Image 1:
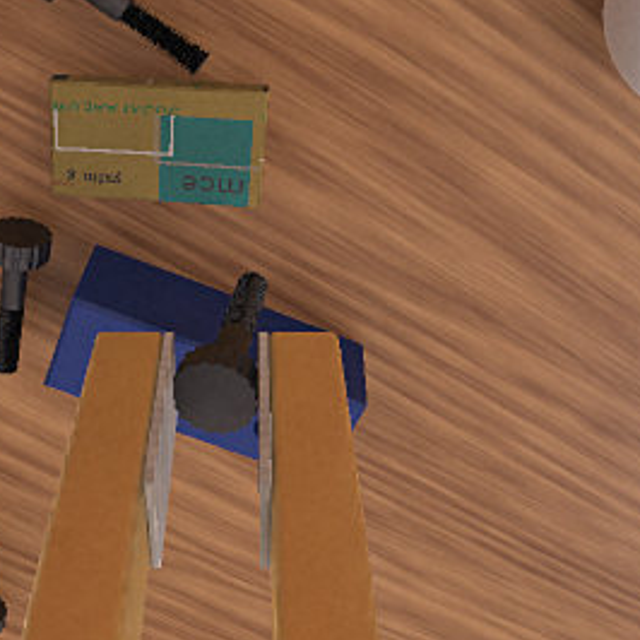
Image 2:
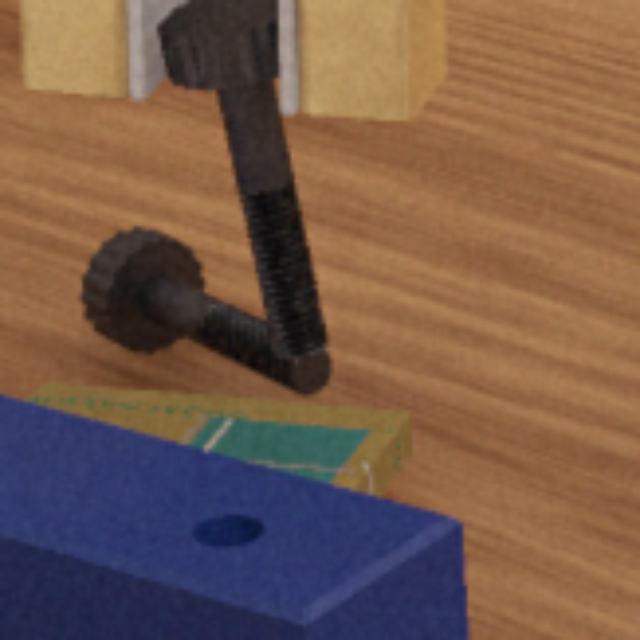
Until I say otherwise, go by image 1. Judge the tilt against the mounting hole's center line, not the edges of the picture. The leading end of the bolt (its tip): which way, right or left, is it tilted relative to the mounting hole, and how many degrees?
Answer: Right, 7°

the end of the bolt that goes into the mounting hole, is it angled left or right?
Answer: right

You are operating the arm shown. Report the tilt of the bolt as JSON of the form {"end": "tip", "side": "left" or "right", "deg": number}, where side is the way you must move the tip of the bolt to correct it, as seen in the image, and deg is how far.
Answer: {"end": "tip", "side": "left", "deg": 7}

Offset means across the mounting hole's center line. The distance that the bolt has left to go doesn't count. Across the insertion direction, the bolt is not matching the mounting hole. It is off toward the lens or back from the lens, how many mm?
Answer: Toward the lens, 36.2 mm.

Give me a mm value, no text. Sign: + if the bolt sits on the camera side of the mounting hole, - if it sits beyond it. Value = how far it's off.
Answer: 36.2

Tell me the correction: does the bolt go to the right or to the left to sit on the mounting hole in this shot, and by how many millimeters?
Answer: To the right, 5.6 millimeters

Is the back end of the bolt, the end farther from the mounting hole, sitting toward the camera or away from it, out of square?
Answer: Away from it
